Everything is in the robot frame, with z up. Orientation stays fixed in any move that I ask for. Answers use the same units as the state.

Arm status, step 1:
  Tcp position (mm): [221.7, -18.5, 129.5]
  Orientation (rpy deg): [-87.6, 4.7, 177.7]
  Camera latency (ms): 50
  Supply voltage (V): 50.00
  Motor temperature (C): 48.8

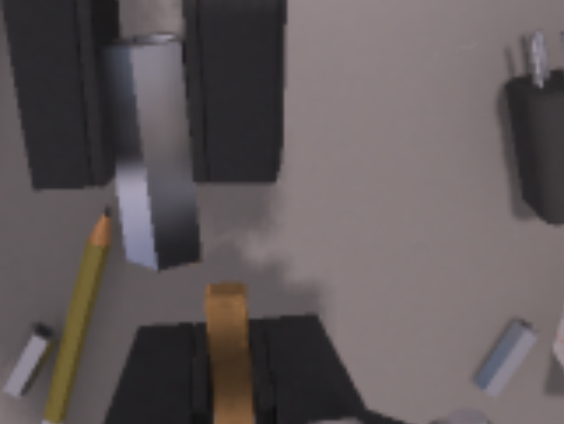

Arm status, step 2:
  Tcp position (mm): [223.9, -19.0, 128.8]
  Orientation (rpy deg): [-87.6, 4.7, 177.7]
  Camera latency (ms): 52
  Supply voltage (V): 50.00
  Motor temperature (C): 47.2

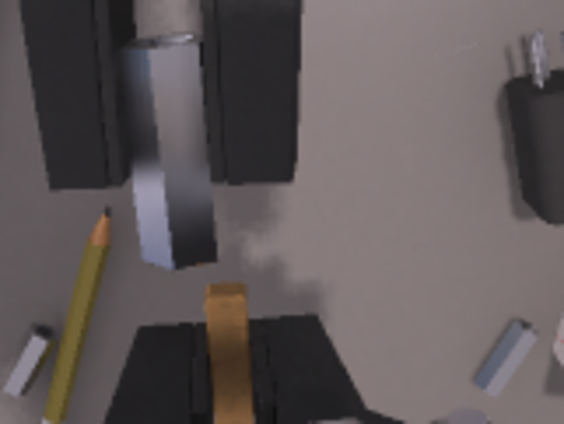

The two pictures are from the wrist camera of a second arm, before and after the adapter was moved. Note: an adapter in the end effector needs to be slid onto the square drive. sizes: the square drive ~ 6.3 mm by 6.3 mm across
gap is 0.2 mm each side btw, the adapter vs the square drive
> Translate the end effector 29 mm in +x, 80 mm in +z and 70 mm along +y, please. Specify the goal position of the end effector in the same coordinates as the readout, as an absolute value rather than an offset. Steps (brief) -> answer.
Now at [223.9, -19.0, 128.8]
Move by [29.0, 70.0, 80.0]
x: 223.9 + 29.0 = 252.9
y: -19.0 + 70.0 = 51.0
z: 128.8 + 80.0 = 208.8
Final answer: [252.9, 51.0, 208.8]

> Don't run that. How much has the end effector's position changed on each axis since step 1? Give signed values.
[2.2, -0.5, -0.7]

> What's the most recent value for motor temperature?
47.2 C
